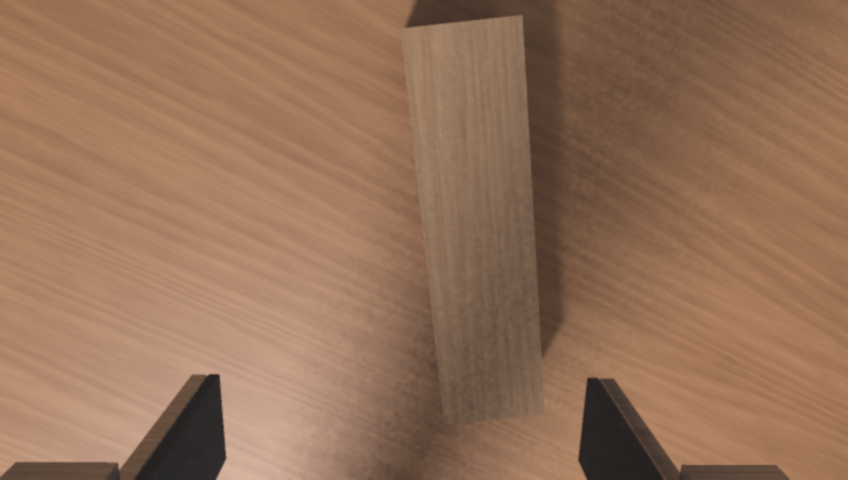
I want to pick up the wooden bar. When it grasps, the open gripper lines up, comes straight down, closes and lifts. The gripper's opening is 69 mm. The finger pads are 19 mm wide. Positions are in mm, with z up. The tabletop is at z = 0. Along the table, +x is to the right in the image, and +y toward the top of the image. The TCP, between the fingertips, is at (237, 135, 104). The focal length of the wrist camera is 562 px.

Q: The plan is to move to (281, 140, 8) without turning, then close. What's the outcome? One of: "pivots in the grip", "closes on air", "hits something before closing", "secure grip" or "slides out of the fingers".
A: hits something before closing
